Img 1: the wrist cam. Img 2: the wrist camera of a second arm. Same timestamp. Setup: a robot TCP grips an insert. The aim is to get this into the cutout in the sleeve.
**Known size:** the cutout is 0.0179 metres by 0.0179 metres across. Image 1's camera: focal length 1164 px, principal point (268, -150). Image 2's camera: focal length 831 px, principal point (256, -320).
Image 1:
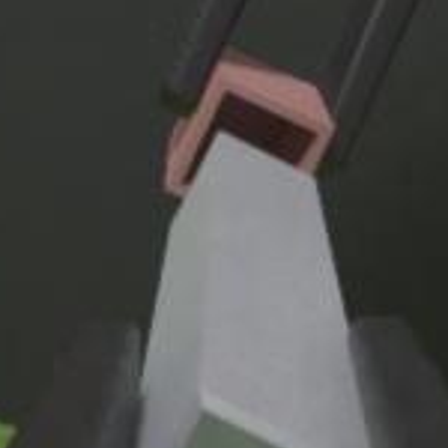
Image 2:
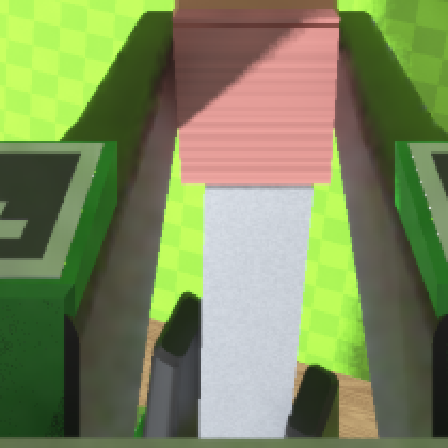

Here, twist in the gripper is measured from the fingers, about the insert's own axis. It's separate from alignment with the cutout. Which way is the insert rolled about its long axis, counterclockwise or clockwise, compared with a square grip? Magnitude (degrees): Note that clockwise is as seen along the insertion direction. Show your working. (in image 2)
Across its tip, its midline runs from (211, 135) to (304, 135)
Square in the fingers, that would run from (217, 116) to (300, 155)
So it's rolled about 27° clockwise
So: 27° clockwise
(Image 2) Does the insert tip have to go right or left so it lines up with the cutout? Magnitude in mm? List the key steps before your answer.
Tip at (258, 135), cutout at (255, 117)
Gap along the axis ≈ 9.5 mm
Pushed straight in, it lands at (258, 94)
Its miss has a component of 2.2 px right
Scale that way ≈ 6.3 px/mm
Offset = 2.2 / 6.3 = 0.3 mm
So: 0.3 mm left
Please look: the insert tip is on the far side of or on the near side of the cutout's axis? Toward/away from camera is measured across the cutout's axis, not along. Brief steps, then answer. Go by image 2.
Image 2: tip at (258, 135), cutout at (255, 117)
Image 1: tip at (242, 200), cutout at (249, 158)
Let g be the gap along the axis, d the offset away from image 2's camera, and s the offset to the right in image 2
s ≈ 0.4 mm
In image 2 it looks 2.6 mm out along the axis: 0.62 g - 0.78 d = 2.6
In image 1 it looks 6.2 mm out along the axis: 0.27 g + 0.8 d + 0.54 s = 6.2
Solving: g = 9.5 mm, d = 4.3 mm
So: far side
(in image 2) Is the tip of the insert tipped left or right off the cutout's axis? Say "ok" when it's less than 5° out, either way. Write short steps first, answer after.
Tip at (258, 135)
50 mm back along its center line: (247, 318)
If it were straight, that would be at (257, 318)
The difference has a component of 10.2 px left
At about 5.27 px/mm, that's 10.2 / 5.27 = 1.9 mm
Its tail end leans asin(1.9 / 50) = 2° that way, so its tip points right
So: ok
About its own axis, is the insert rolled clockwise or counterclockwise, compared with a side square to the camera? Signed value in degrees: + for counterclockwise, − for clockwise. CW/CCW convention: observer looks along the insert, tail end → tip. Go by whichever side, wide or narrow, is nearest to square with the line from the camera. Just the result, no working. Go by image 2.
-4
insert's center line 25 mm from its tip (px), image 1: (242, 252)
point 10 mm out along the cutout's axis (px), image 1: (252, 175)
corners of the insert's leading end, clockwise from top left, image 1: (222, 136), (306, 178), (263, 263), (179, 221)
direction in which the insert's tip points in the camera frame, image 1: [-0.02, 0.00, 1.00]
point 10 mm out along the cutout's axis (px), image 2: (255, 161)
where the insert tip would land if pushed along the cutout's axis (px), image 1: (240, 182)
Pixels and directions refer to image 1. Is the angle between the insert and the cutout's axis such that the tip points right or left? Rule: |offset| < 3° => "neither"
neither
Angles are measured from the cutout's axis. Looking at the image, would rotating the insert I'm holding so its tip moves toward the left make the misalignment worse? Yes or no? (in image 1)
No
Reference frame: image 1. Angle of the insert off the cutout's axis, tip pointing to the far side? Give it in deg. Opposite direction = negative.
1
